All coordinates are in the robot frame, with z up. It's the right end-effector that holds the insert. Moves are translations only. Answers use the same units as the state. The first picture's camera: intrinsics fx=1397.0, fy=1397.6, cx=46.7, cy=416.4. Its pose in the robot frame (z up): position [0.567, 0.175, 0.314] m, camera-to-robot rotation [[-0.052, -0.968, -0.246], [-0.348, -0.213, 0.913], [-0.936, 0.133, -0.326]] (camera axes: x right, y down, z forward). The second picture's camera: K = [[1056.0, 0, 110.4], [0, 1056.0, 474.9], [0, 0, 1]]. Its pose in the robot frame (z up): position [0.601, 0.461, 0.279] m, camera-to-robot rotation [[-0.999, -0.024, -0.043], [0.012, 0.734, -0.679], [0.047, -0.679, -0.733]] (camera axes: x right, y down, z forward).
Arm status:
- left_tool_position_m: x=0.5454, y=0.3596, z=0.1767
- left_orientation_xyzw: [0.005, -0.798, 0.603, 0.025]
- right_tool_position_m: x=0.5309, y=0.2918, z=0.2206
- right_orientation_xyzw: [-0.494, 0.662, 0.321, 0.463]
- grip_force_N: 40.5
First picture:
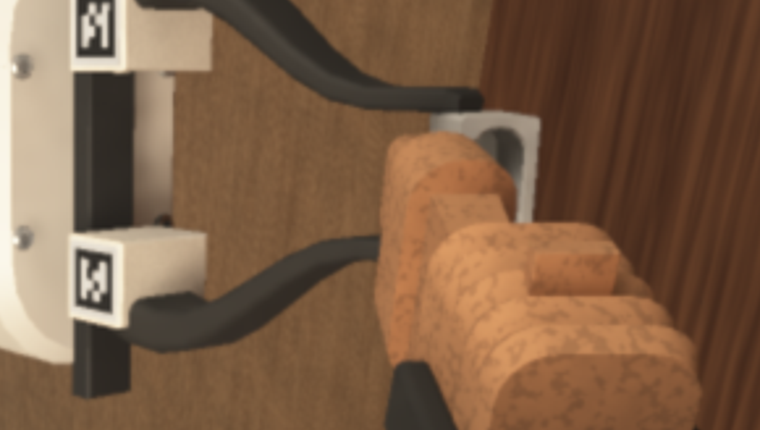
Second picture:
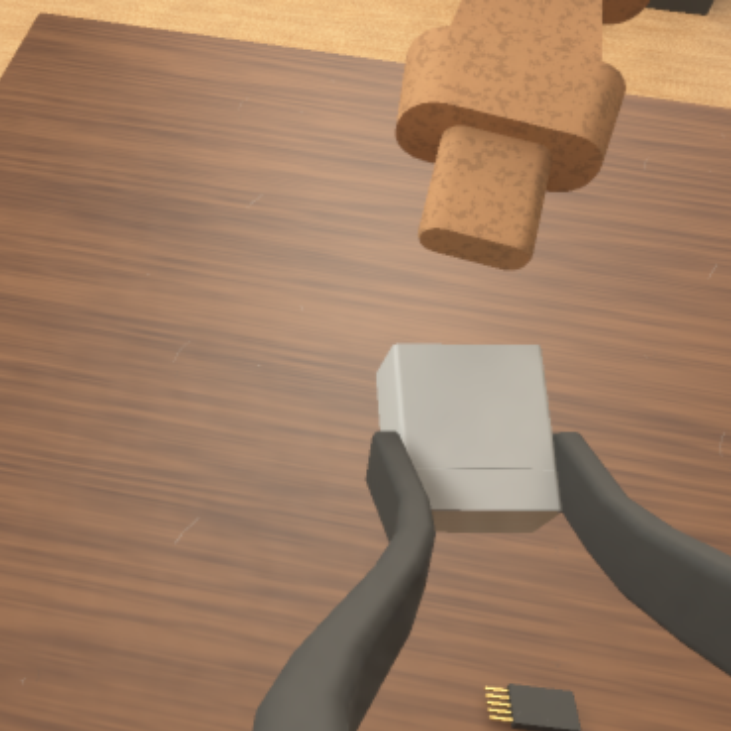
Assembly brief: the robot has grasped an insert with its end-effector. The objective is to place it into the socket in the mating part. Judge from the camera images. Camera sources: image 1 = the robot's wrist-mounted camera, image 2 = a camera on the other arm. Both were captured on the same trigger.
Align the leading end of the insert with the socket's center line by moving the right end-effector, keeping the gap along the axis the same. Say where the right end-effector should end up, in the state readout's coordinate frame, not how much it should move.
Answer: x=0.5287, y=0.2855, z=0.2070
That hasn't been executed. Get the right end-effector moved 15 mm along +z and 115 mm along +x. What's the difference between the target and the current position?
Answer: x=0.1150, y=0.0000, z=0.0150
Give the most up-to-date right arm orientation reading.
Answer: [-0.494, 0.662, 0.321, 0.463]
